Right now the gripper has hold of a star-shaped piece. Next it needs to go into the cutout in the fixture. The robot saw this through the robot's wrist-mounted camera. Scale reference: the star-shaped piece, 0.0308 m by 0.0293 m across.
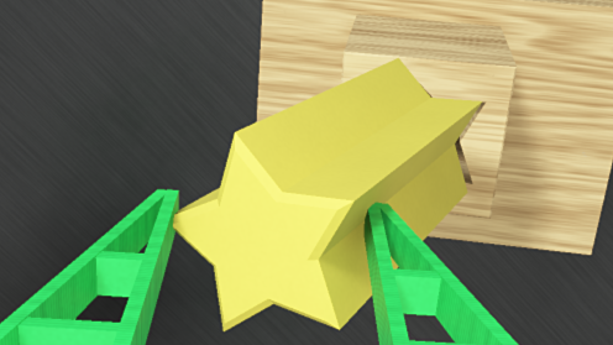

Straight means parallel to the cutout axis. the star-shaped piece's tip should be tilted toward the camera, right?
yes
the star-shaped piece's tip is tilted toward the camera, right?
no
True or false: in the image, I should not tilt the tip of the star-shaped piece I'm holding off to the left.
False
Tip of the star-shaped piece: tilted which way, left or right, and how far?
17° to the right
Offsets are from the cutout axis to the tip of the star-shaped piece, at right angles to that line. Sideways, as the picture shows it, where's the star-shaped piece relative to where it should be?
Too far left
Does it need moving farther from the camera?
Yes.
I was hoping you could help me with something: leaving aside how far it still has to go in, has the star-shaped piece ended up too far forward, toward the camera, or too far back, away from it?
forward
